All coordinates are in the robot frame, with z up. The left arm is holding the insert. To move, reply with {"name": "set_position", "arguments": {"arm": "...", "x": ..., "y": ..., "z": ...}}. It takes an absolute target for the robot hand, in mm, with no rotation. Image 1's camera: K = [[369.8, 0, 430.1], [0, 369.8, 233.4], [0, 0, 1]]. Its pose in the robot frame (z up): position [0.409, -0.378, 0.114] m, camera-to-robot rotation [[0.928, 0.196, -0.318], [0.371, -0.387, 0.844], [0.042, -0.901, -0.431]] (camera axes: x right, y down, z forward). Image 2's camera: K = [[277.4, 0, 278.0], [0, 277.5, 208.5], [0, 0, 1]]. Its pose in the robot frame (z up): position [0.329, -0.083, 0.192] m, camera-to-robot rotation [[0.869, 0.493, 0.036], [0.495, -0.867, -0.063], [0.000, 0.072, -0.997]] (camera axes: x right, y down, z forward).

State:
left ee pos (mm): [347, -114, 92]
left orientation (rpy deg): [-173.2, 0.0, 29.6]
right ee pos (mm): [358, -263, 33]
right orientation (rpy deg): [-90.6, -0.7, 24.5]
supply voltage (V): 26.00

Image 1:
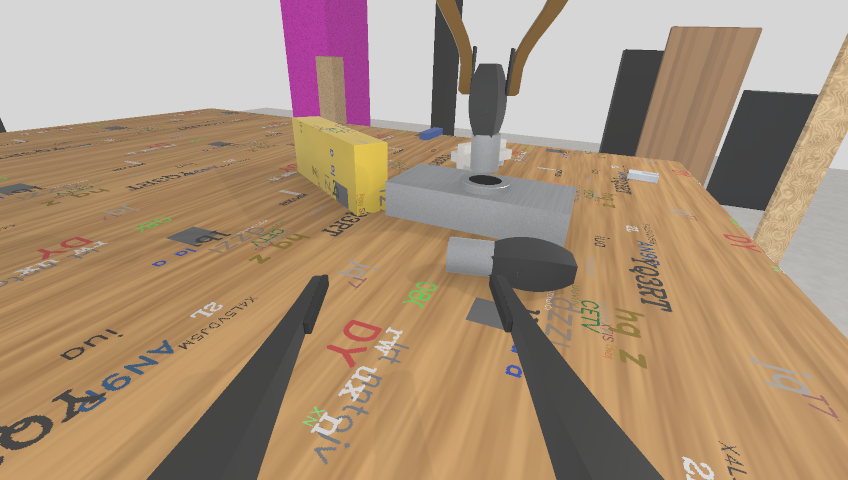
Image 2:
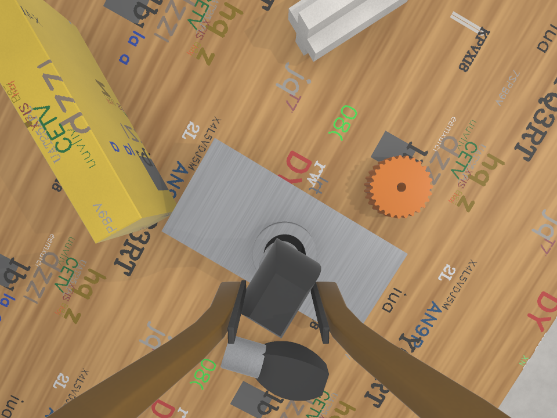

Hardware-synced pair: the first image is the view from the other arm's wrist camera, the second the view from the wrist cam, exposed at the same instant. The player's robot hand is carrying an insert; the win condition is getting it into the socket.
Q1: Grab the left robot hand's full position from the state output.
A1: [347, -114, 92]

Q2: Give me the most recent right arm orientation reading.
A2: [-90.6, -0.7, 24.5]
